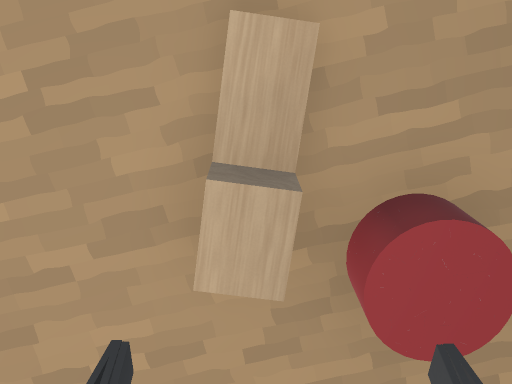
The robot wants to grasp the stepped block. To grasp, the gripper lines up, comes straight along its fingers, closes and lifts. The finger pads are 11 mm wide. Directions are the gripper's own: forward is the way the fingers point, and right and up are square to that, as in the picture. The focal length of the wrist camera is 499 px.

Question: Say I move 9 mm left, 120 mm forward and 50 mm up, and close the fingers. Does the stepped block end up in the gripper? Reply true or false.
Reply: false

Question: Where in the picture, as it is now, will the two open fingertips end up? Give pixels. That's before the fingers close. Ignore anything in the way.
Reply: (156, 42) and (342, 46)

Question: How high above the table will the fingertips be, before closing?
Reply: 28 mm

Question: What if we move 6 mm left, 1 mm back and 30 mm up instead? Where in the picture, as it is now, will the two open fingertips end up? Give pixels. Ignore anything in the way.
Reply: (89, 265) and (434, 270)

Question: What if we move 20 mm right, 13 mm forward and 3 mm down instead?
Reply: (214, 326) and (484, 329)
